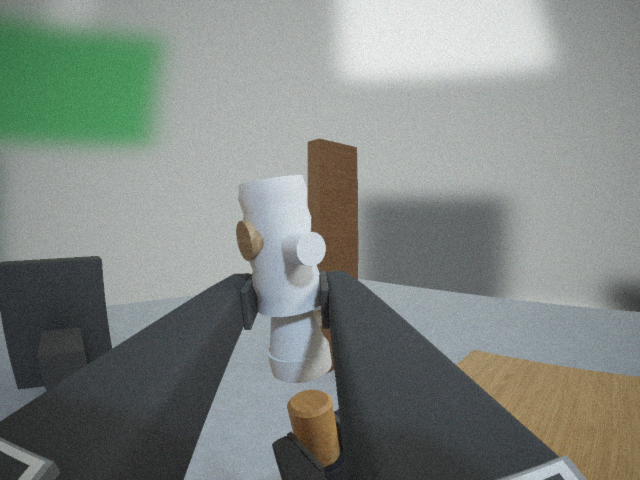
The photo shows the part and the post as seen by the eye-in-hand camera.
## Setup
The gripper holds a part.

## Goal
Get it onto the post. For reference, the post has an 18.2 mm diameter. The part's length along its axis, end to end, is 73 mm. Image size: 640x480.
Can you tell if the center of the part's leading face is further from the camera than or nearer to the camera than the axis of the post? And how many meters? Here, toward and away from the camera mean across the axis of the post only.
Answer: Further, 0.0072 m

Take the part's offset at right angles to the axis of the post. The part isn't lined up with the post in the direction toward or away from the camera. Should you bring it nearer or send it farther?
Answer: Nearer

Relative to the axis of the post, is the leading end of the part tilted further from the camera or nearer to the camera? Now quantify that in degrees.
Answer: Nearer, 2°

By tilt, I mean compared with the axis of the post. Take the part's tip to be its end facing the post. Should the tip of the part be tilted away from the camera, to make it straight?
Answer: Yes

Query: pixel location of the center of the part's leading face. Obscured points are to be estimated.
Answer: (301, 367)

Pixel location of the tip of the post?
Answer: (309, 400)

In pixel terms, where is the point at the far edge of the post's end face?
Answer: (307, 390)

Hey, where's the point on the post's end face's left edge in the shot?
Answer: (290, 403)

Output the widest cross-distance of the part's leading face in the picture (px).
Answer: 60 px

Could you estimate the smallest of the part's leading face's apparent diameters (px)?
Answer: 29 px

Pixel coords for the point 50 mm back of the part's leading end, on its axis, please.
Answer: (280, 244)

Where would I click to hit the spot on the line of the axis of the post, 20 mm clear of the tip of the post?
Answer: (301, 358)

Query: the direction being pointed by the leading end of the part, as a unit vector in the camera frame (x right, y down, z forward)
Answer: [0.14, 0.98, 0.14]

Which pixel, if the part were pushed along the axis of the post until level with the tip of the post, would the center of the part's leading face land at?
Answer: (306, 390)
